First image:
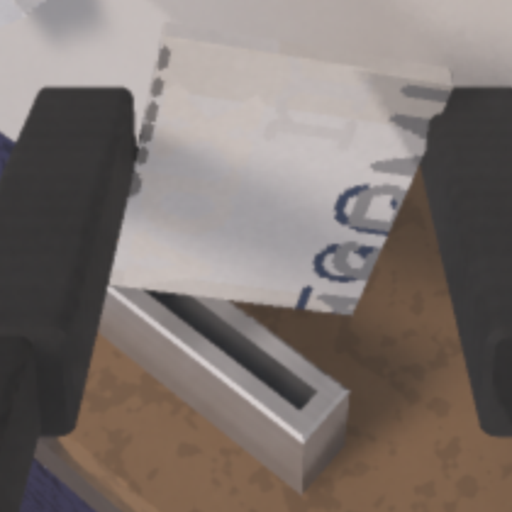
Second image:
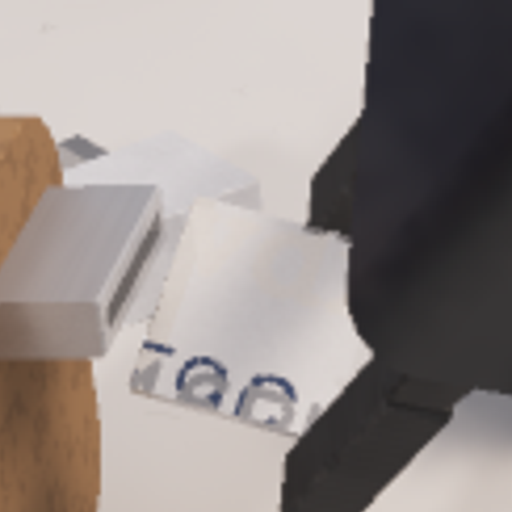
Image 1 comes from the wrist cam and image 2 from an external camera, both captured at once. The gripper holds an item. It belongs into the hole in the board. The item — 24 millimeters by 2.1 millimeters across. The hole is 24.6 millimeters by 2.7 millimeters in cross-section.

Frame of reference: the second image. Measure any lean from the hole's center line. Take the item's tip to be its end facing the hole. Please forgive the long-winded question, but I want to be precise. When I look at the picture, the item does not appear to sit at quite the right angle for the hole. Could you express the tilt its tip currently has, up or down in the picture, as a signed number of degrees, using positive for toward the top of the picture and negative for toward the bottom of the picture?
+15.5°

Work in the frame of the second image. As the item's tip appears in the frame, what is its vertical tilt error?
Tip tilted up

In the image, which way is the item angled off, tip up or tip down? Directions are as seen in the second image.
Tip up

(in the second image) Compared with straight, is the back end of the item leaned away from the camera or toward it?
Away from the camera

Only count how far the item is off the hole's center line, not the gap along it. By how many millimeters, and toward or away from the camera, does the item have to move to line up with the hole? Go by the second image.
1 mm toward the camera.

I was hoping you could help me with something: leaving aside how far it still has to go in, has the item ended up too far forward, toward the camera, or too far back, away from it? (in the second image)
back

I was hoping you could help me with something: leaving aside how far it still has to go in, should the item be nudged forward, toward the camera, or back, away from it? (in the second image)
forward

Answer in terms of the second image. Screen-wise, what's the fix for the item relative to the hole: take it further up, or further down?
Take it further up on the screen.

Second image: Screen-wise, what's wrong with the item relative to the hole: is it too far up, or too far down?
It's too far down on the screen.

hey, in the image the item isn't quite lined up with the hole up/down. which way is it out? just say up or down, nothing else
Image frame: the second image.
down
